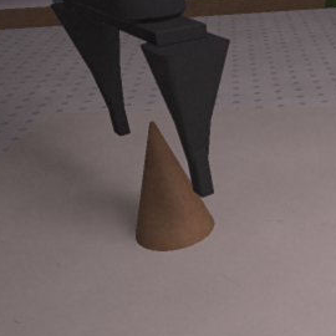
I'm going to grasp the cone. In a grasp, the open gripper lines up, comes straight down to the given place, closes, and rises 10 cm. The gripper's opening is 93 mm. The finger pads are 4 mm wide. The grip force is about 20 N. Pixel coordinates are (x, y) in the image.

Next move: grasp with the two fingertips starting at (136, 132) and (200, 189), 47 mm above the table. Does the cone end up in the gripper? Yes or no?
Yes
